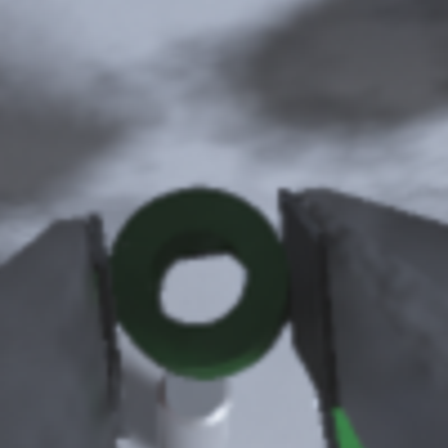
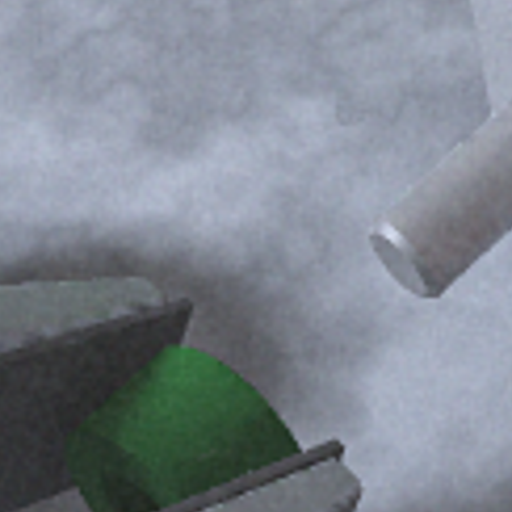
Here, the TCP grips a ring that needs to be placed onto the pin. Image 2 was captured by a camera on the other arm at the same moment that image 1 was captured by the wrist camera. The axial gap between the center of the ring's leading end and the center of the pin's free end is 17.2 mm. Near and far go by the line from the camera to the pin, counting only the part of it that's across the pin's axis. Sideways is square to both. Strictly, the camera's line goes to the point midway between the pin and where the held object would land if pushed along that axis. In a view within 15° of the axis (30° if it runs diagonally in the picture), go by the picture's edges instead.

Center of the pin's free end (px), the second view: (397,264)
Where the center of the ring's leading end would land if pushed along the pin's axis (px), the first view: (202,347)

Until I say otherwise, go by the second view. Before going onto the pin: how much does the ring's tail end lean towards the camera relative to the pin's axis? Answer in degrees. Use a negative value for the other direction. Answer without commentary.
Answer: 12

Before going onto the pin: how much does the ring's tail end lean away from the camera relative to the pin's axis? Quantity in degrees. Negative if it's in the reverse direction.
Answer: -12

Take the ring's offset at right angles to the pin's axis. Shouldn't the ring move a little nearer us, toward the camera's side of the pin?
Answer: Yes
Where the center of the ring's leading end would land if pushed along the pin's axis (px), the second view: (394,285)
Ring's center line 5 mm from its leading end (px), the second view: (190,472)
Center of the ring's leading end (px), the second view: (235,428)
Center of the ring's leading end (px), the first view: (206,294)
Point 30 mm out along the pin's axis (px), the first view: (201,297)
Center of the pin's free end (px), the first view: (195,389)

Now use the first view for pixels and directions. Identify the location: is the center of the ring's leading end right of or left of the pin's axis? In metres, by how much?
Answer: 0.0004 m right
